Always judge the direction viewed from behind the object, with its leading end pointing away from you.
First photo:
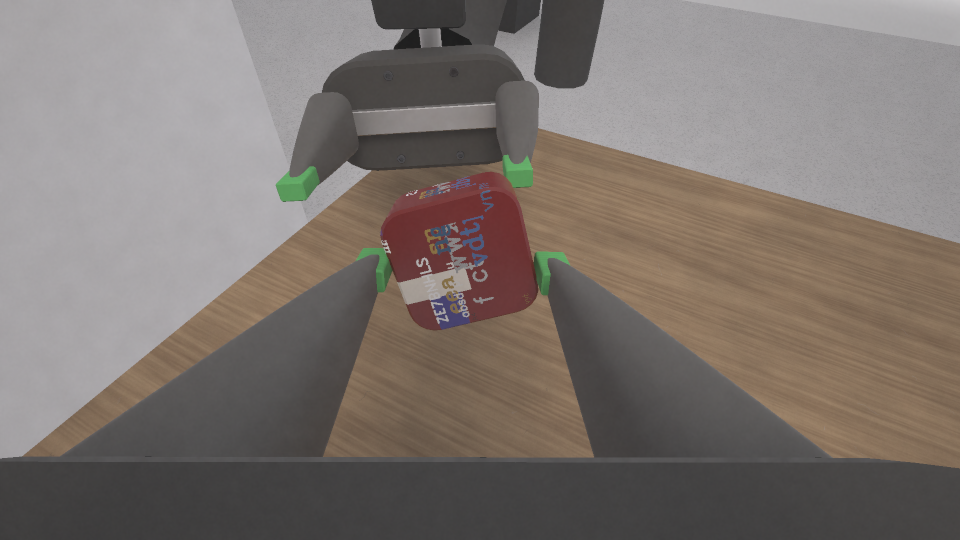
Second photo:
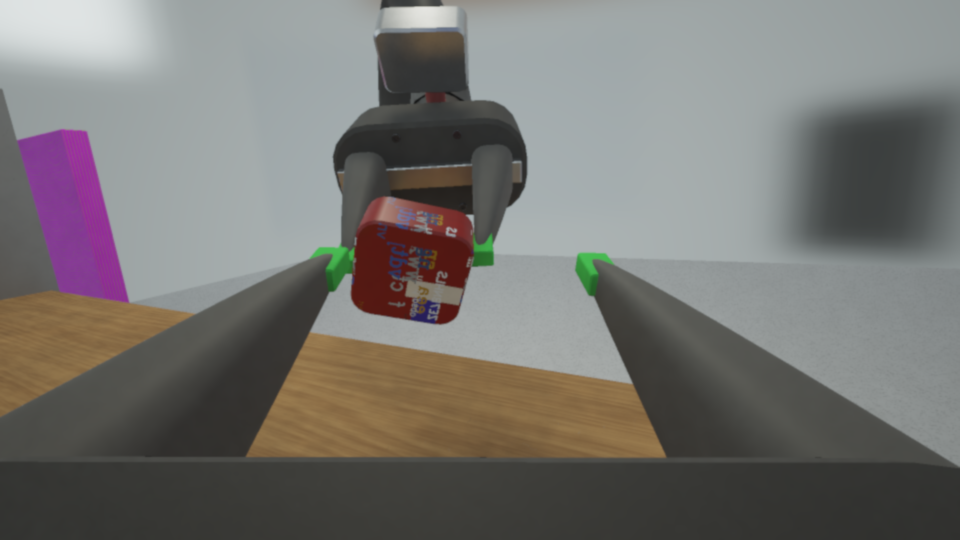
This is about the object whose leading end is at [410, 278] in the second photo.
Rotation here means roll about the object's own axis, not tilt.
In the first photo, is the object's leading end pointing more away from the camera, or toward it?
Away
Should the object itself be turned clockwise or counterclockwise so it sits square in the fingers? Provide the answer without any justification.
Clockwise
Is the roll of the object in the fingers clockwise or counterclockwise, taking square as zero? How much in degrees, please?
Counterclockwise, 16 degrees
